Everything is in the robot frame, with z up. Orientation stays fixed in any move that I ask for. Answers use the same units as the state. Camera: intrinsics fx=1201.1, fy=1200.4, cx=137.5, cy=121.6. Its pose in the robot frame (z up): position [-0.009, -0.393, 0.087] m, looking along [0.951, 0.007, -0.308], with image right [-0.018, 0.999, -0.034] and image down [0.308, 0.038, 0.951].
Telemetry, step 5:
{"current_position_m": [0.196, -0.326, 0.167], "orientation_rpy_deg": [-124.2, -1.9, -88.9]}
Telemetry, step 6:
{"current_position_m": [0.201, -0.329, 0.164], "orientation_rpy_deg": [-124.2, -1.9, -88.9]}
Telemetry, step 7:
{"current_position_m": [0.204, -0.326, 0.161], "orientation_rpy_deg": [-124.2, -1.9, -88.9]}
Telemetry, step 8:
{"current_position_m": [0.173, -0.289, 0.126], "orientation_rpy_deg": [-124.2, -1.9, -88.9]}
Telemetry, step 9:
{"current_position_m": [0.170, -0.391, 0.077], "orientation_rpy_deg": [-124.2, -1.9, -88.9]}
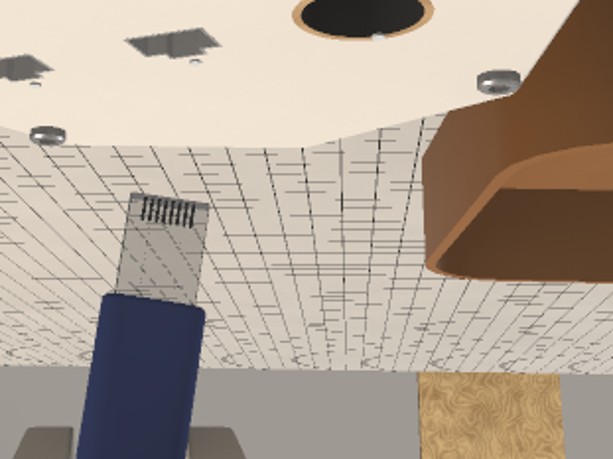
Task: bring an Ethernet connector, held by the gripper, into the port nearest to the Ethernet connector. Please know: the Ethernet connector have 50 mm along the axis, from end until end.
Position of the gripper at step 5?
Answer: [0.196, -0.326, 0.167]
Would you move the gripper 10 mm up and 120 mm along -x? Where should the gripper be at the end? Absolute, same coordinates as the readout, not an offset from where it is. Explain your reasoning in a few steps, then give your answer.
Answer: Now at [0.170, -0.391, 0.077]
Move by [-0.120, 0.000, 0.010]
x: 0.170 - 0.120 = 0.050
y: -0.391 + 0.000 = -0.391
z: 0.077 + 0.010 = 0.087
=> [0.050, -0.391, 0.087]
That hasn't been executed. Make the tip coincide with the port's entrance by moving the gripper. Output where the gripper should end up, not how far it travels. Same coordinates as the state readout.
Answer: [0.169, -0.391, 0.052]
